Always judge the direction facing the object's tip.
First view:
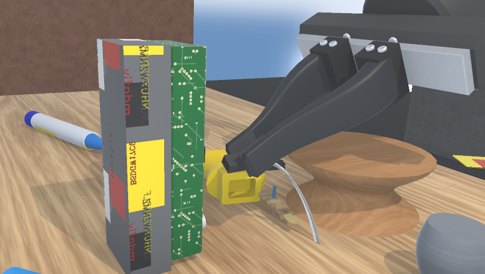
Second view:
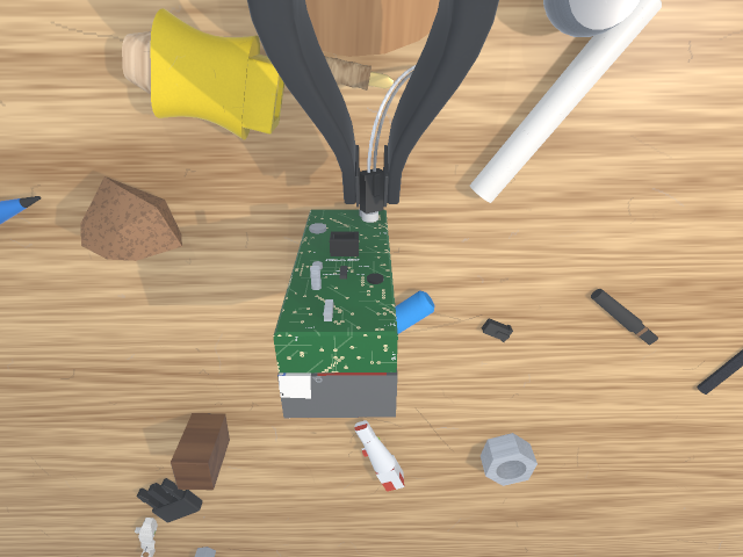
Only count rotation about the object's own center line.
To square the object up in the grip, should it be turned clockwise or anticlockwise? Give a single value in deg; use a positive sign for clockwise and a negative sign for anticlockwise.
-29.8
